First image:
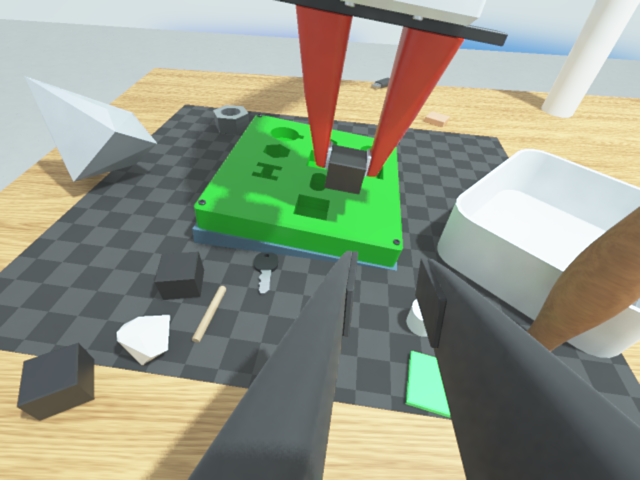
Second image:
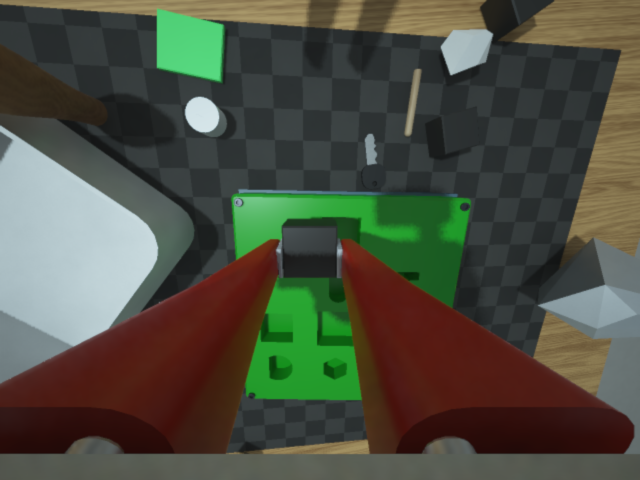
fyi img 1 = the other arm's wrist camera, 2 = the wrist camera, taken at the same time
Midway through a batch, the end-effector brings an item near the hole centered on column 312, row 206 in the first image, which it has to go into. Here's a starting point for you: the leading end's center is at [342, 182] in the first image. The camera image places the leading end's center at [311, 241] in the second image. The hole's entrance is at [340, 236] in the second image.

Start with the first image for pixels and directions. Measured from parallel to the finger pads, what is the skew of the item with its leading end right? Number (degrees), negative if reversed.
0

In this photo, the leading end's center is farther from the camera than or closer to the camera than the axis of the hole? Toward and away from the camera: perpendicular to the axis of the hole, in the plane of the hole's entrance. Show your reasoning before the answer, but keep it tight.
The first image: leading end at [342, 182], hole at [312, 206]
The second image: leading end at [311, 241], hole at [340, 236]
Let g be the gap along the axis, d the offset away from the first image's camera, and s the offset to the right in the first image
s ≈ 19.3 mm
In the first image it looks 21.6 mm out along the axis: 0.78 g + 0.63 d - 0.03 s = 21.6
In the second image it looks -3.4 mm out along the axis: 0.25 g + 0.89 d - 0.37 s = -3.4
Solving: g = 32.4 mm, d = -4.9 mm
Final answer: Closer

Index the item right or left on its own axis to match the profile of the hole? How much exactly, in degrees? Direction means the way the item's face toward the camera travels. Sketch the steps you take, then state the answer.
Across its leading end, its midline runs from [326, 179] to [358, 185]
Matched to the hole, that would run from [326, 178] to [358, 185]
So it's rolled about 1° right
Final answer: Left, 1°

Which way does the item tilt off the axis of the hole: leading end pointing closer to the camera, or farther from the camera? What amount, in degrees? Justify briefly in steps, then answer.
Leading end at [342, 182]
20 mm back along its center line: [348, 158]
If it were straight, that would be at [348, 158]
The difference has a component of 0.0 px farther from the camera
At about 0.74 px/mm, that's 0.0 / 0.74 = 0.0 mm
Its tail end leans asin(0.0 / 20) = 0° that way
Final answer: 0°

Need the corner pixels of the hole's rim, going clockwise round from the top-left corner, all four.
[299, 194], [330, 200], [326, 220], [292, 214]

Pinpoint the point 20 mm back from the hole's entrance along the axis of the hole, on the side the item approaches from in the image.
[315, 186]

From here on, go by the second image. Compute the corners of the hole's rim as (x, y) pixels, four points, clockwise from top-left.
[322, 216], [361, 217], [359, 255], [321, 254]

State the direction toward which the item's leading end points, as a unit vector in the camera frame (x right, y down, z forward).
[0.00, -0.25, 0.97]

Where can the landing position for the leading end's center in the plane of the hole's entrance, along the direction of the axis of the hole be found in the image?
[313, 229]

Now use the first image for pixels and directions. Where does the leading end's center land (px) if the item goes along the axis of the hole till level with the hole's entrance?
[334, 215]

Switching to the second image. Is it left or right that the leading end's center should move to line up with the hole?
Right

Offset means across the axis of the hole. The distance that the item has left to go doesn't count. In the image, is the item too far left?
Yes
